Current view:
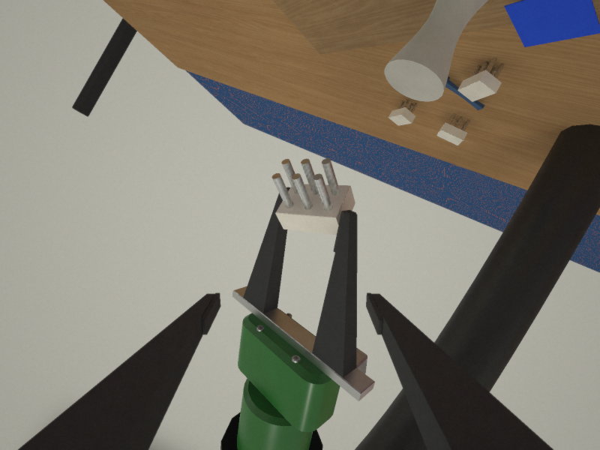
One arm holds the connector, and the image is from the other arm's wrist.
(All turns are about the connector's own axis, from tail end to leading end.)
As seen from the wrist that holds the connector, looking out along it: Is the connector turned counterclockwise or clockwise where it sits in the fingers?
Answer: clockwise

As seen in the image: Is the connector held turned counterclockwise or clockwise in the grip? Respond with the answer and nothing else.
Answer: counterclockwise

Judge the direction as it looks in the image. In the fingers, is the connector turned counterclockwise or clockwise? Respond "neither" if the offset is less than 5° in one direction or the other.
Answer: counterclockwise
